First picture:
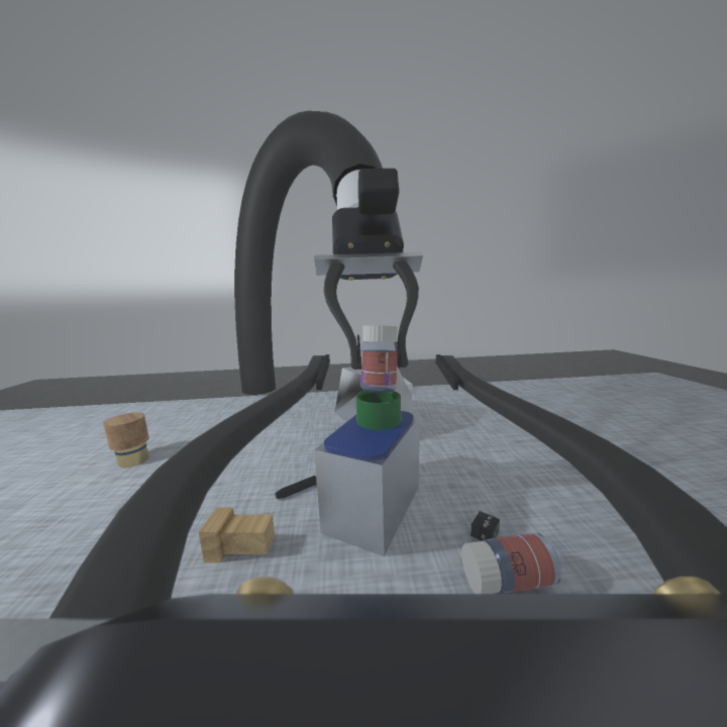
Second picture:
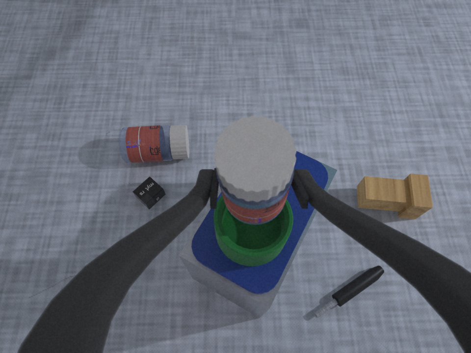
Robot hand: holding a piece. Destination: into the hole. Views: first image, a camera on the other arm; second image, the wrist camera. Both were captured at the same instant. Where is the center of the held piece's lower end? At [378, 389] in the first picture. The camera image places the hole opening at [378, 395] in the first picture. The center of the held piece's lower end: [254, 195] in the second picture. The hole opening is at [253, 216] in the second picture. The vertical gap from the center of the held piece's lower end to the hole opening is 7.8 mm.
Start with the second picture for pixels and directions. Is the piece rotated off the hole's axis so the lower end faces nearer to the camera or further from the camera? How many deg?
further, 7 deg
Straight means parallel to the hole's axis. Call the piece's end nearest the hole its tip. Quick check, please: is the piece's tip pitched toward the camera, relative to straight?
No
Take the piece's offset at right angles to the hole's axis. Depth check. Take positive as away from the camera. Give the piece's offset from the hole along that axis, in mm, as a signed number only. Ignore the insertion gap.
+7.6
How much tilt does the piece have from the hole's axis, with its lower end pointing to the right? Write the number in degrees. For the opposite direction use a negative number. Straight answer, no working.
2
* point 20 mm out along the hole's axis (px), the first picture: [377, 372]
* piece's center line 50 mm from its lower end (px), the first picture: [380, 326]
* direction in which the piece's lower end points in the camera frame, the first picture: [-0.02, 0.99, 0.11]
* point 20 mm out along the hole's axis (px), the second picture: [256, 201]
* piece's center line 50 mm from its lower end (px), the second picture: [254, 153]
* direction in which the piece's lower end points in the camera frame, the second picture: [0.06, 0.32, 0.95]
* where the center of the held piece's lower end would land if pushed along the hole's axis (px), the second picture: [253, 201]
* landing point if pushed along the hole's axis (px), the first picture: [378, 398]
